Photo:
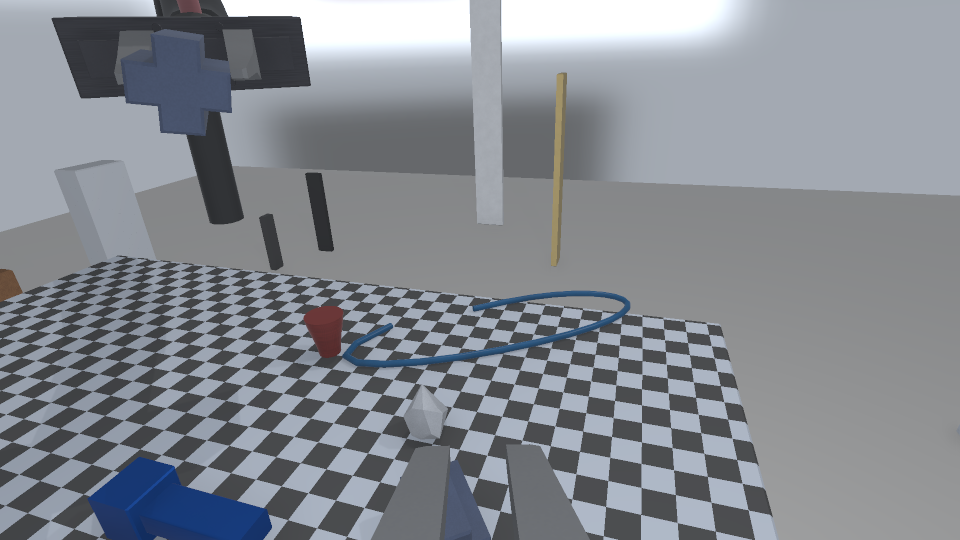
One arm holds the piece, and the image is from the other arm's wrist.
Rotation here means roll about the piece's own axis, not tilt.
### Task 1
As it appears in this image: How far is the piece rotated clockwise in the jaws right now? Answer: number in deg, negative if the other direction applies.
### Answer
+10.1
